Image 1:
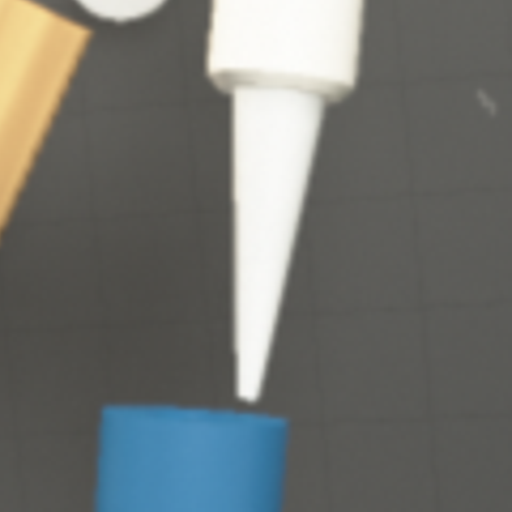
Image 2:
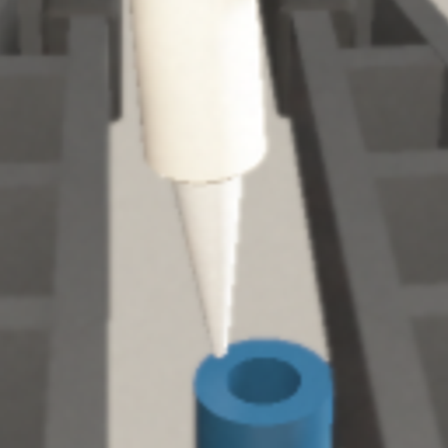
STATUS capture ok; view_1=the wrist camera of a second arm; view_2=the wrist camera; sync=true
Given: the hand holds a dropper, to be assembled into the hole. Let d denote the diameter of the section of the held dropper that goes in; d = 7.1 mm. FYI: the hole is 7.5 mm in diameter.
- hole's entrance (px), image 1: (195,415)
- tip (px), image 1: (247,397)
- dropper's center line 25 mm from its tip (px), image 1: (281,73)
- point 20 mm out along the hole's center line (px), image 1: (213,147)
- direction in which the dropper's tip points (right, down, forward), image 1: [-0.11, 0.99, -0.04]
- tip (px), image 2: (219,352)
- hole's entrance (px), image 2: (263,380)
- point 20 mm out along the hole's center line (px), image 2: (263,220)
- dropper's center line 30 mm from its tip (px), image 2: (199,99)
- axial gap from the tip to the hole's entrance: 1.4 mm
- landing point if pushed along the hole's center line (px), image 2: (219,363)
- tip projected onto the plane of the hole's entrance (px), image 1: (246,416)

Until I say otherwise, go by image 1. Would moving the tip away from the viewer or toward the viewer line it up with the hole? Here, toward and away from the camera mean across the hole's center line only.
toward

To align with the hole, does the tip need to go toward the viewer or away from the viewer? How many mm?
toward, 3.6 mm
